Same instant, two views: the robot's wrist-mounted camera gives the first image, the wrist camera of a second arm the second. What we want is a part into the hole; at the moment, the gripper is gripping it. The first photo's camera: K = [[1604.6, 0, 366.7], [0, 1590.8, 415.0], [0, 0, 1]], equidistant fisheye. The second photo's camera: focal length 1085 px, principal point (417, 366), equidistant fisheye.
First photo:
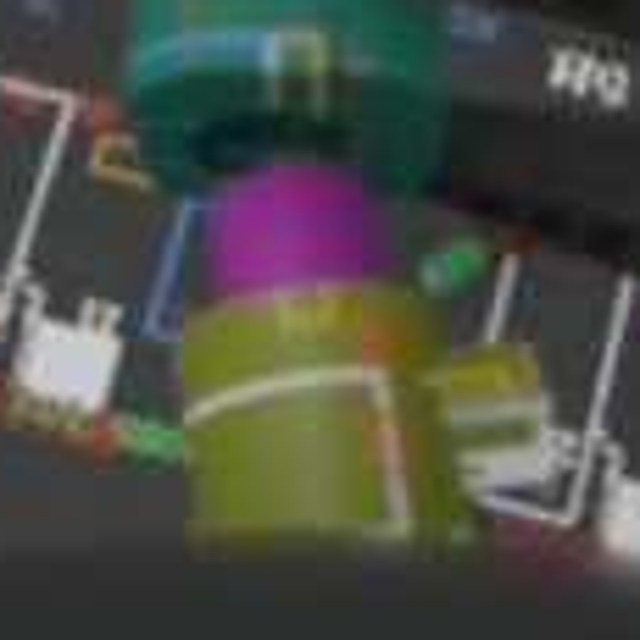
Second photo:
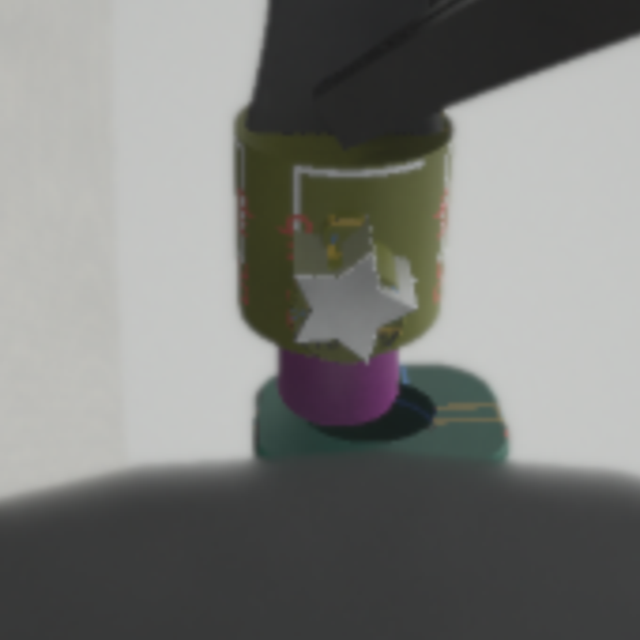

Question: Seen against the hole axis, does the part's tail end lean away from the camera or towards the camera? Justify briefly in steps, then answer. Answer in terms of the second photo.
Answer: If it were straight, the part would be seen about 62° from end-on
It's seen about 54° from end-on
Its tail end leans 62 - 54 = 8° towards the camera, so its leading end points away from the camera
So: towards
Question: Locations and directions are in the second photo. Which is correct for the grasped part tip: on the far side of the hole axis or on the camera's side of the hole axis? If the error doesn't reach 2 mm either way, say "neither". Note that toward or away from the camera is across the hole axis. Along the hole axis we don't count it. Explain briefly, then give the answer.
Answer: The second photo: leading end at (337, 391), hole at (369, 408)
The first photo: leading end at (286, 196), hole at (277, 149)
Let g be the gap along the axis, d the offset away from the second photo's camera, and s the offset to the right in the second photo
s ≈ -3.6 mm
In the second photo it looks 1.9 mm out along the axis: 0.88 g + 0.48 d + 0.01 s = 1.9
In the first photo it looks 0.8 mm across the axis (right is positive): -1.0 d + 0.05 s = 0.8
Solving: g = 2.7 mm, d = -1.0 mm
So: neither
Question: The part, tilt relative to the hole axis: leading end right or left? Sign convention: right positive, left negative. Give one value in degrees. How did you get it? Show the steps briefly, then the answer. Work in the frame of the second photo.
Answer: Leading end at (337, 391)
30 mm back along its center line: (343, 142)
If it were straight, that would be at (340, 129)
The difference has a component of 3.8 px right
At about 10.05 px/mm, that's 3.8 / 10.05 = 0.4 mm
Its tail end leans asin(0.4 / 30) = 1° that way, so its leading end points left
So: -1
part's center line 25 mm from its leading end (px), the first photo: (327, 482)
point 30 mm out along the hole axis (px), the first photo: (274, 505)
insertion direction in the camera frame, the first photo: [-0.01, -0.97, 0.24]
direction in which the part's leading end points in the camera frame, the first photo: [-0.14, -0.96, 0.23]
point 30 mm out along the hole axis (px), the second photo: (375, 152)
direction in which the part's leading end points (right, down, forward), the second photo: [-0.06, 0.82, 0.56]
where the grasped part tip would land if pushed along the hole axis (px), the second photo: (337, 412)
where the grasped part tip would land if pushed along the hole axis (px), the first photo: (286, 166)
